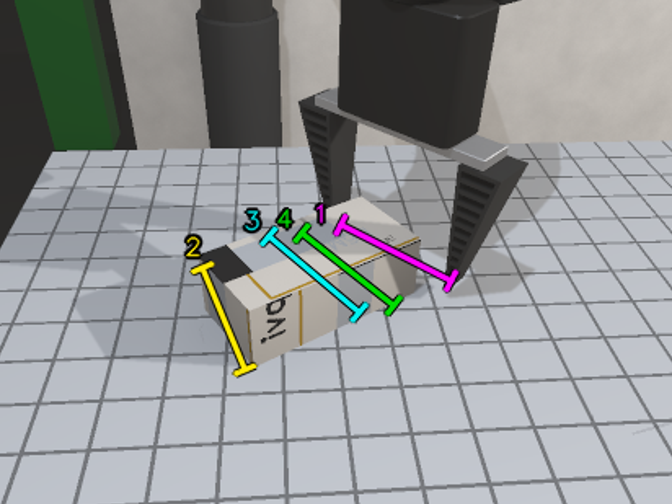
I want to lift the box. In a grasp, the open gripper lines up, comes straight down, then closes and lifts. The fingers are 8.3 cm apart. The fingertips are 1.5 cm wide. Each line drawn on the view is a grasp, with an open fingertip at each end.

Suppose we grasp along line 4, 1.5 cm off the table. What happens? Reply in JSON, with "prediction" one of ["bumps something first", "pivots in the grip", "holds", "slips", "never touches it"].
{"prediction": "holds"}
